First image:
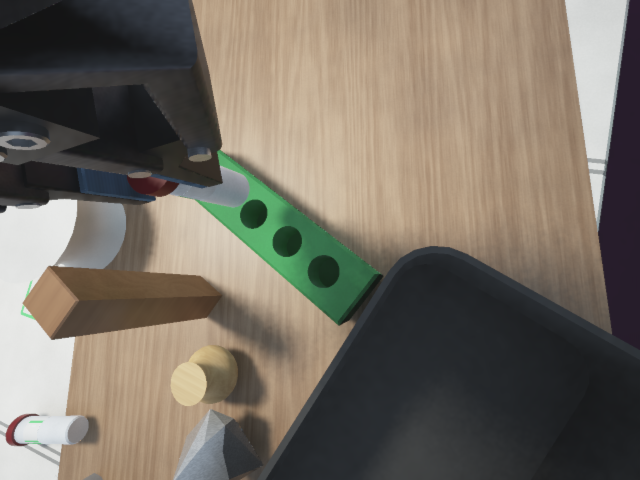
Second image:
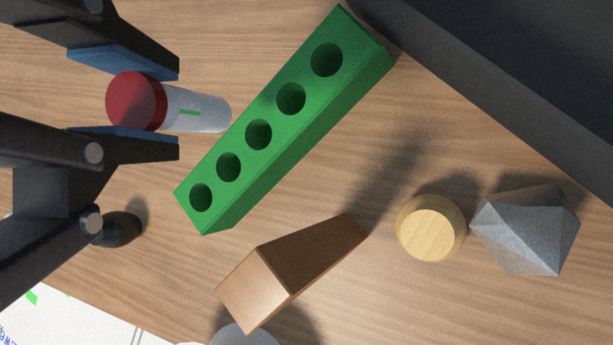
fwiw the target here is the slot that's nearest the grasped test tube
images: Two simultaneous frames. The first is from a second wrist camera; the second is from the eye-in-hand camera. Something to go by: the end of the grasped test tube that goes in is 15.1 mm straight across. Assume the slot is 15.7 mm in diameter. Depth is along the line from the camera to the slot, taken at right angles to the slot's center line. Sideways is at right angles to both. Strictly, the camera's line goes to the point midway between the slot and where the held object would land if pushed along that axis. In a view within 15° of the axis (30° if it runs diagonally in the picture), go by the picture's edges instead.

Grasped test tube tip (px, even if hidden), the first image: (235, 190)
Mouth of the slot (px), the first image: (253, 213)
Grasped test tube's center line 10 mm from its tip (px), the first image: (221, 186)
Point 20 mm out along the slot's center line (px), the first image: (234, 204)
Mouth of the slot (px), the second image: (258, 134)
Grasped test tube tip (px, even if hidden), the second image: (216, 114)
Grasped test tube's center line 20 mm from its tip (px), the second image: (187, 110)
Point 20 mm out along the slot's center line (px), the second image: (234, 129)
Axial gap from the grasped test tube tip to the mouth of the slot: 28 mm
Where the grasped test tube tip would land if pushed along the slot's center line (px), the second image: (252, 123)
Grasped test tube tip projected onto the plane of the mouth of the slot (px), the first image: (262, 206)
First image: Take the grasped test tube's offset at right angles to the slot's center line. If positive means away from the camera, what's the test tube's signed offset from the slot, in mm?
-2 mm
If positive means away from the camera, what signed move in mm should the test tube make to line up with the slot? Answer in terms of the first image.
+2 mm
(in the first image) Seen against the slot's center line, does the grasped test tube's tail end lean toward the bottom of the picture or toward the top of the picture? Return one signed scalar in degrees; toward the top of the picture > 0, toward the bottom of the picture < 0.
-8
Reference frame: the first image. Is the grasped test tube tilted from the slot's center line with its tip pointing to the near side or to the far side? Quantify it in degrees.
0°
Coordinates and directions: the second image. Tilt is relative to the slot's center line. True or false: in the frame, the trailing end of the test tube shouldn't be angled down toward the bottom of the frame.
True
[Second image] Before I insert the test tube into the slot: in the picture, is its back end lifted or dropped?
Dropped
